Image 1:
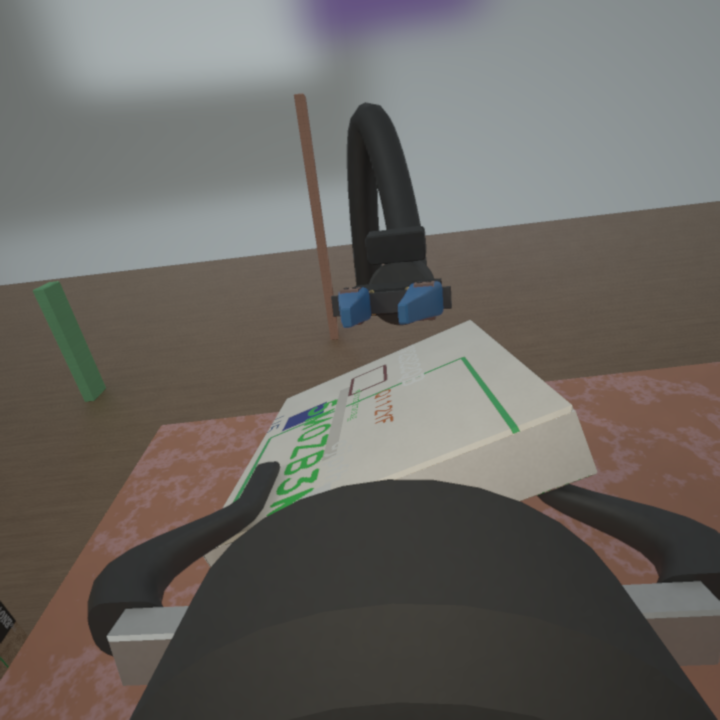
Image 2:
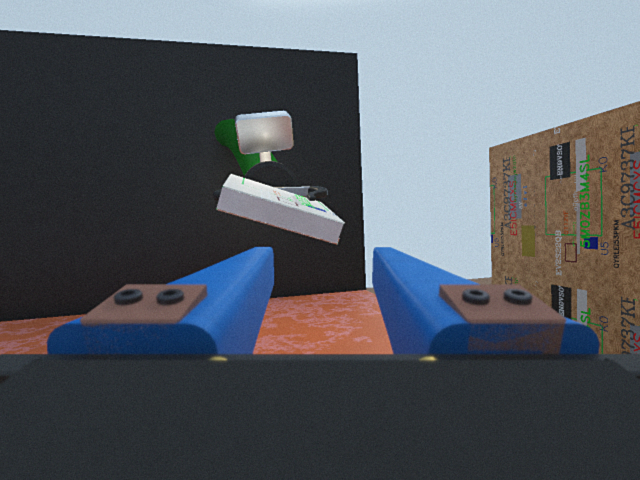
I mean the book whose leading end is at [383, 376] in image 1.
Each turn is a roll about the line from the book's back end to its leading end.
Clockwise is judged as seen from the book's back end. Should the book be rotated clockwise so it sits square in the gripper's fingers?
Yes
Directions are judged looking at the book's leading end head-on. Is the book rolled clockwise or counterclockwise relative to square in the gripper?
Clockwise
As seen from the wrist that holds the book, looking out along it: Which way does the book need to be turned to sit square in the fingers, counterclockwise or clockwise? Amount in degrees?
Clockwise, 19°
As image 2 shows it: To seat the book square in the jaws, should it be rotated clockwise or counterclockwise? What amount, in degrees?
Counterclockwise, 19°
